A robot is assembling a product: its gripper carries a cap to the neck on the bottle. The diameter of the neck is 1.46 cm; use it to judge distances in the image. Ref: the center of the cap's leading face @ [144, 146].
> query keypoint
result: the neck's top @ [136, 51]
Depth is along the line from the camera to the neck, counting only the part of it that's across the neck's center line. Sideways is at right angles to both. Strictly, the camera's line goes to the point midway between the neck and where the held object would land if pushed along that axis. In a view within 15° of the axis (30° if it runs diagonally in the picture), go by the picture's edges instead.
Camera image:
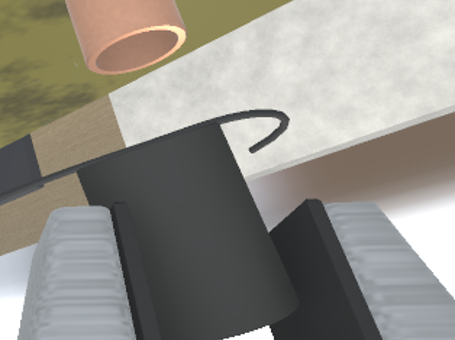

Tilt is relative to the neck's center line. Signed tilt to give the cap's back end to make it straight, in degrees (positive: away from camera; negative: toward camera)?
-14°
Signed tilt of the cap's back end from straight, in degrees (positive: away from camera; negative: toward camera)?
+14°
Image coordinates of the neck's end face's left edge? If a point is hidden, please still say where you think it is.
[87, 68]
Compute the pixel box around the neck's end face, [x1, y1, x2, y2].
[87, 24, 187, 75]
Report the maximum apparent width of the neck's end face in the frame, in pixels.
106
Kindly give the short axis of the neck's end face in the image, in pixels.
39
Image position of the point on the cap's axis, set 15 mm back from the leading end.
[188, 251]
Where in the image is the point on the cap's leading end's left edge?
[76, 170]
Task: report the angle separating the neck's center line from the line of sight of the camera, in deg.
67
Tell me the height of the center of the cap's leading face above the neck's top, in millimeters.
14.3
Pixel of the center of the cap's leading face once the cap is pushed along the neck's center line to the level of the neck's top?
[113, 57]
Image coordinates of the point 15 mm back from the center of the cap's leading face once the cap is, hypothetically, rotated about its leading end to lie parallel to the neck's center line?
[181, 253]
